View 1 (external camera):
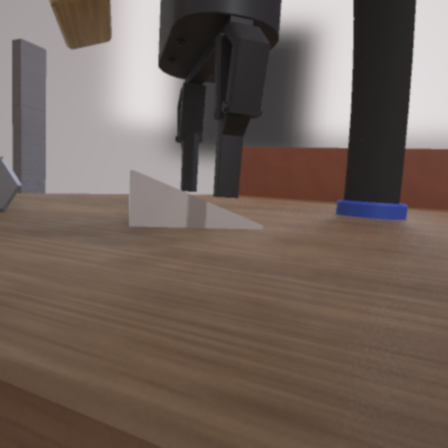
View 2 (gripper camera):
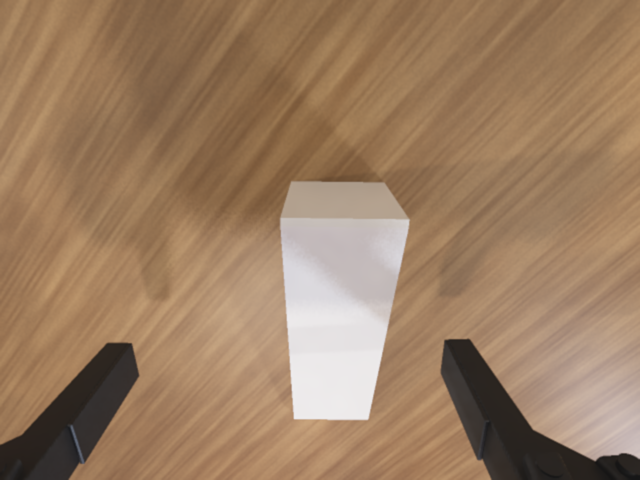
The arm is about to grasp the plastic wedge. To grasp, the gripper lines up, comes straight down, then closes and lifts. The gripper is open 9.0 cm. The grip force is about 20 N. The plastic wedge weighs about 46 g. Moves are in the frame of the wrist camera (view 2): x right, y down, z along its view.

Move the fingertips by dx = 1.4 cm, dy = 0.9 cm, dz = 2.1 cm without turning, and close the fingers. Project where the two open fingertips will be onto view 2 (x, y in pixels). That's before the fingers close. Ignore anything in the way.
(206, 367) and (464, 364)

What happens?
It's held firmly, and lifts cleanly.
